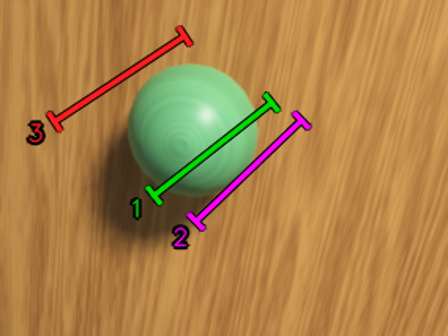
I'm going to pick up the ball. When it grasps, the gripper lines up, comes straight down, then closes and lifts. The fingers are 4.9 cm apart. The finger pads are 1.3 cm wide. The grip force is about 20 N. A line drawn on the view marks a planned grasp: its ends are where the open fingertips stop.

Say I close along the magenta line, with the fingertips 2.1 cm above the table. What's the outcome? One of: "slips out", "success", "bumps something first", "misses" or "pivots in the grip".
slips out
